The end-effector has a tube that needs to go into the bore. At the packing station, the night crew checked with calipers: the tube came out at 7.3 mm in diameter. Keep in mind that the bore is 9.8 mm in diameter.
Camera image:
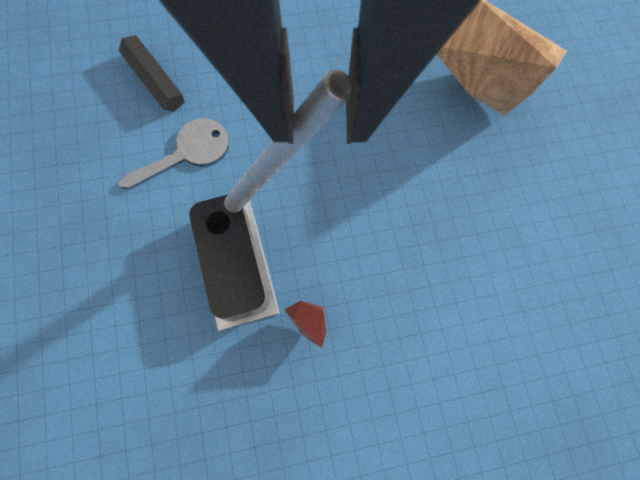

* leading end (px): (233, 203)
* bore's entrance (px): (217, 222)
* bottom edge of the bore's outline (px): (217, 234)
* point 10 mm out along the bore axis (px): (211, 215)
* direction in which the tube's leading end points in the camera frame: [-0.43, 0.22, 0.88]
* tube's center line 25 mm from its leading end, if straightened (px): (219, 178)
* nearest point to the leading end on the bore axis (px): (214, 218)

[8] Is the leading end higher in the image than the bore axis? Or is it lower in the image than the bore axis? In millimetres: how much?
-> 6.3 mm higher

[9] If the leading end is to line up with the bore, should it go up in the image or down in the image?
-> down

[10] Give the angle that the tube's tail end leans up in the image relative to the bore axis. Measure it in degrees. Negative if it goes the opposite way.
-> -1

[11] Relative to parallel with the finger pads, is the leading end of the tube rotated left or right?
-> left

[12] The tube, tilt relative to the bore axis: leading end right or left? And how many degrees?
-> 26° left

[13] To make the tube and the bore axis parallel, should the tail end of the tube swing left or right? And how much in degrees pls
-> 26° left
